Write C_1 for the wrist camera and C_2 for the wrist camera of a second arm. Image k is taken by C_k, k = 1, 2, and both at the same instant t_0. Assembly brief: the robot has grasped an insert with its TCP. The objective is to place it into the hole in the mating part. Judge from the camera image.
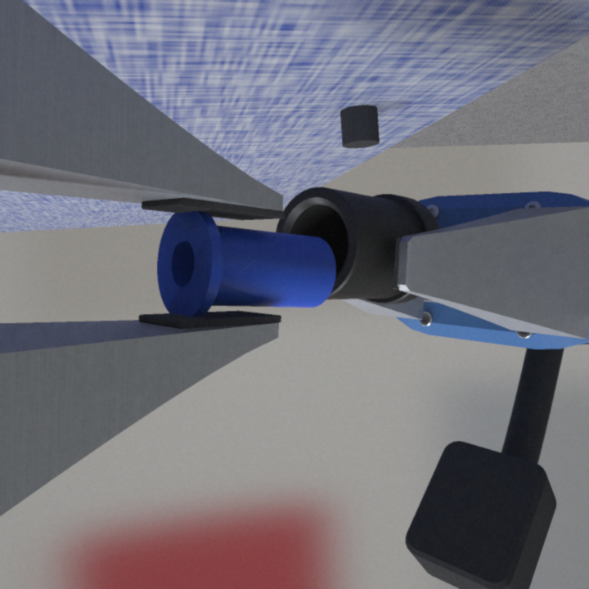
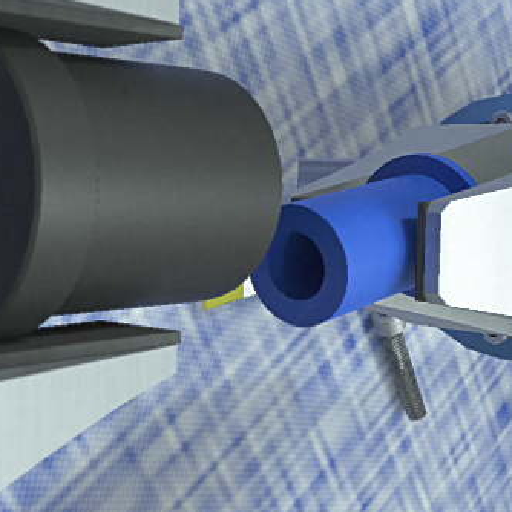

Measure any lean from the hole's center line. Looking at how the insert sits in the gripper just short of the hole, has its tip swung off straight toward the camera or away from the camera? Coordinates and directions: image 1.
Its tip has swung 8° toward the camera.

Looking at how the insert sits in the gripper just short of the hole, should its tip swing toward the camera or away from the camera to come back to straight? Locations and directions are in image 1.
Its tip should swing 8° away from the camera.

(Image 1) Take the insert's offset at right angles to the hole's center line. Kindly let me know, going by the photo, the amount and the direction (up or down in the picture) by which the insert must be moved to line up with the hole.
Up, 6.0 mm

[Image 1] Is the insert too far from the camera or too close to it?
Too close to the camera, by 9.0 mm.

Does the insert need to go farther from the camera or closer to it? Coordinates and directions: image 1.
Farther from the camera, by 9.0 mm.
